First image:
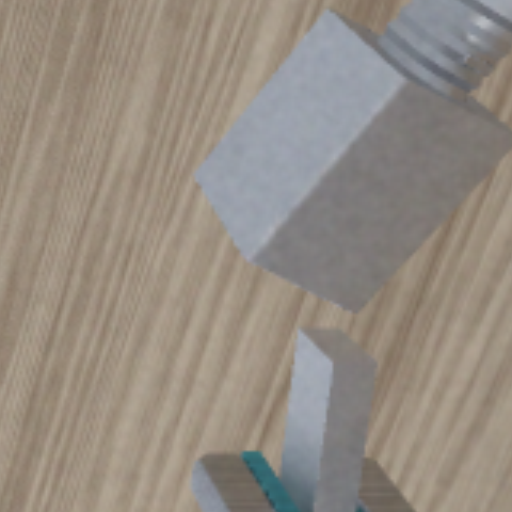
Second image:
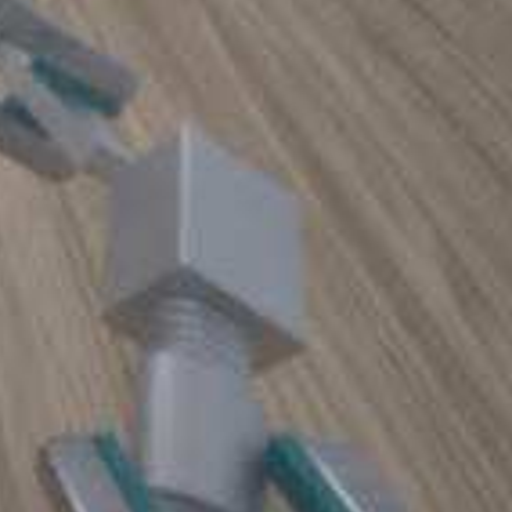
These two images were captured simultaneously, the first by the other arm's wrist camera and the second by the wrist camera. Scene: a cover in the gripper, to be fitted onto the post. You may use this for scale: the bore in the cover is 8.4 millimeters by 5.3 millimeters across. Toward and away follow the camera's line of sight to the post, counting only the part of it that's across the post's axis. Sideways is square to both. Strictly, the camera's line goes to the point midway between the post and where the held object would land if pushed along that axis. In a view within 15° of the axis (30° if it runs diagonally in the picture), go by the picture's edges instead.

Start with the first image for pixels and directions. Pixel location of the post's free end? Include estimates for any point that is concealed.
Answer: [336, 344]
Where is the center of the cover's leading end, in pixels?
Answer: [270, 241]
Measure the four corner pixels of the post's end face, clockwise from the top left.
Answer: [298, 328], [339, 328], [377, 362], [333, 362]
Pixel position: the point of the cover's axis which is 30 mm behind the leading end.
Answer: [452, 31]
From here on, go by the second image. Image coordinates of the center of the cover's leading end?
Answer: [201, 189]
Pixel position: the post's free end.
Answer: [110, 168]
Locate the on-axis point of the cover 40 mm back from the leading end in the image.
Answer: [198, 436]
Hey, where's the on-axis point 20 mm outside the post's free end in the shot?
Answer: [175, 242]
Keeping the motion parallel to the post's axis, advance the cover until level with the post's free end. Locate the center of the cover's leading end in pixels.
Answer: [168, 155]
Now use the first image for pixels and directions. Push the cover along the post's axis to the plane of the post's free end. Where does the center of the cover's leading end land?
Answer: [261, 319]
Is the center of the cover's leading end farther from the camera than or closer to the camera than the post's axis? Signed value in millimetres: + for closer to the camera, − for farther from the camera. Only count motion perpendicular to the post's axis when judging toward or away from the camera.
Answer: -3
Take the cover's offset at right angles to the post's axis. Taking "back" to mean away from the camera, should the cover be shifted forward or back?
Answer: forward
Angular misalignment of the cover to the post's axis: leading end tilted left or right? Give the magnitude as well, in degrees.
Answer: Left, 29 deg
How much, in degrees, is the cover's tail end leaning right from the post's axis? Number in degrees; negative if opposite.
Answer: 29
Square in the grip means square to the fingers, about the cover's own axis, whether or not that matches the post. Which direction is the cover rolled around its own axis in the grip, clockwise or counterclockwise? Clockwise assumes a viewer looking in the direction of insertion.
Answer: Clockwise
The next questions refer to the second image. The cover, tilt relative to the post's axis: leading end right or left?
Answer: Right
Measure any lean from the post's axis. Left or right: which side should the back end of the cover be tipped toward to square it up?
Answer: Right
